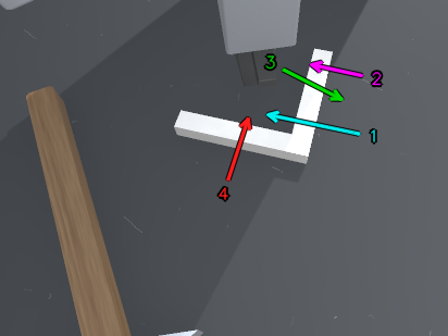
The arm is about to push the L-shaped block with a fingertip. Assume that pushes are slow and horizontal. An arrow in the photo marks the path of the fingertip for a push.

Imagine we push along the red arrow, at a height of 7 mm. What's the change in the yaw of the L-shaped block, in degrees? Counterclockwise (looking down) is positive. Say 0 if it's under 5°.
-14
